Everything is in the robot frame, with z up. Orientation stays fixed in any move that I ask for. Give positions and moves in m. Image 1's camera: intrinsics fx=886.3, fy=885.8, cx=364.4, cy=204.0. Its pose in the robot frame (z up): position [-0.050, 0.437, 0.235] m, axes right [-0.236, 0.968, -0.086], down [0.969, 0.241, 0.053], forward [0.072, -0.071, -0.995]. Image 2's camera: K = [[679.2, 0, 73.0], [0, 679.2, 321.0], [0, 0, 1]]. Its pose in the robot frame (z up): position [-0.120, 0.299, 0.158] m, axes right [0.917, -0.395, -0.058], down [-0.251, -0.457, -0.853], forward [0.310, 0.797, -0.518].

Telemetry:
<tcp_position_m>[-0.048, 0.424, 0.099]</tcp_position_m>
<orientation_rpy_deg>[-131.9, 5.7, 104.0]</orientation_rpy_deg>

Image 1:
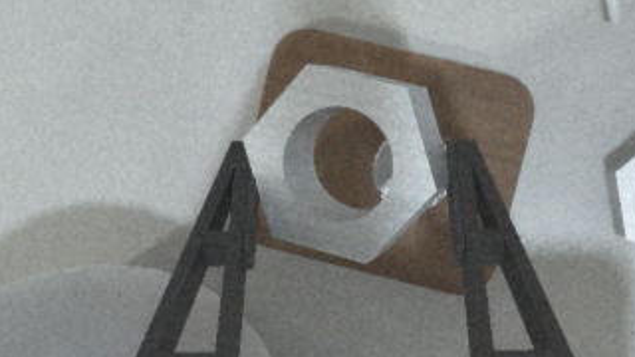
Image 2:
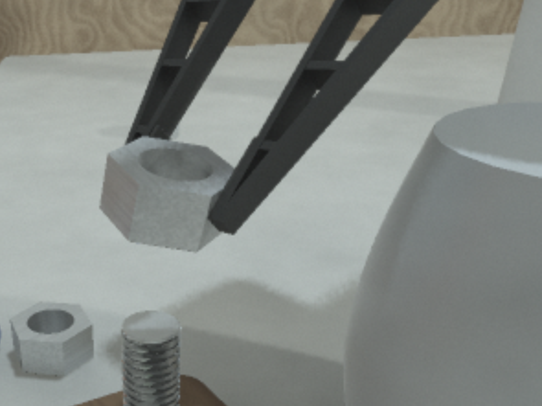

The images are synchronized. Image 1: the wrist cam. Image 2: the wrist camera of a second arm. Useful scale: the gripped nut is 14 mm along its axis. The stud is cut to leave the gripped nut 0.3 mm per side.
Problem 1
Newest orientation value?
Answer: [-131.9, 5.7, 104.0]

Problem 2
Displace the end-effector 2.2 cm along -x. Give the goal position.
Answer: [-0.070, 0.424, 0.099]

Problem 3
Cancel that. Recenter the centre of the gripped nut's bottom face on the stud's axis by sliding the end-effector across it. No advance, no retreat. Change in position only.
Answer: [0.001, 0.007, 0.000]
